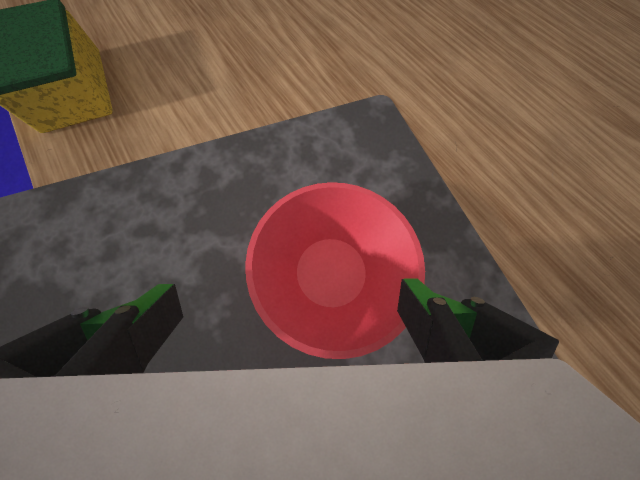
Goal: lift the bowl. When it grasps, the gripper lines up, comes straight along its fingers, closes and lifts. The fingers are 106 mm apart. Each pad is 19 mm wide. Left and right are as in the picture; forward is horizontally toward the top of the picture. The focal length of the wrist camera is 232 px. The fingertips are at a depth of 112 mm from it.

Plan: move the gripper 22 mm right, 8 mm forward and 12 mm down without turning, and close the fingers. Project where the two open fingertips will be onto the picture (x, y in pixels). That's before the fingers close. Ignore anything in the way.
(236, 287) and (428, 283)

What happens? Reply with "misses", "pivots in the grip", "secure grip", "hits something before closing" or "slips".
secure grip
